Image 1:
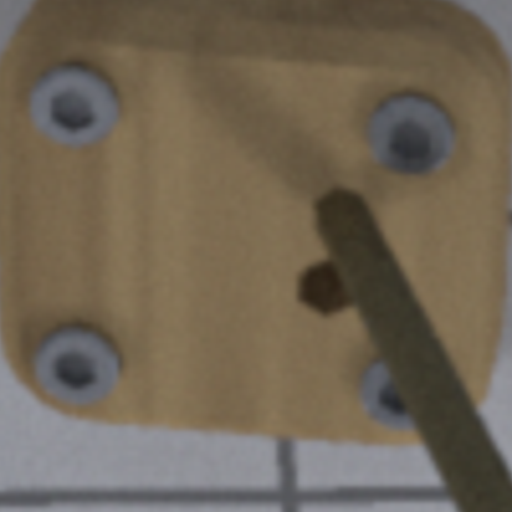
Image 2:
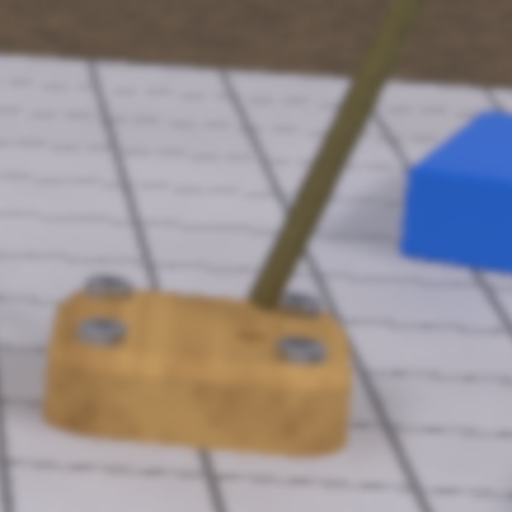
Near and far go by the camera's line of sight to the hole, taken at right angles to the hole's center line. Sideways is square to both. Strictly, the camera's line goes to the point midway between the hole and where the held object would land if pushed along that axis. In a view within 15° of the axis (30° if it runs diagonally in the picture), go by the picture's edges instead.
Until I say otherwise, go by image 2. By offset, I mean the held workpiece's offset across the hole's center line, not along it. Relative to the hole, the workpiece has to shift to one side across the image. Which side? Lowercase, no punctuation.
left

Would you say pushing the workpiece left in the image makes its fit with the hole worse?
No

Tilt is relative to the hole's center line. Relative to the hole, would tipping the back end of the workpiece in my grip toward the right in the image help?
No

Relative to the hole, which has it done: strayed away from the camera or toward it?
away

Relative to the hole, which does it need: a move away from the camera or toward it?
toward
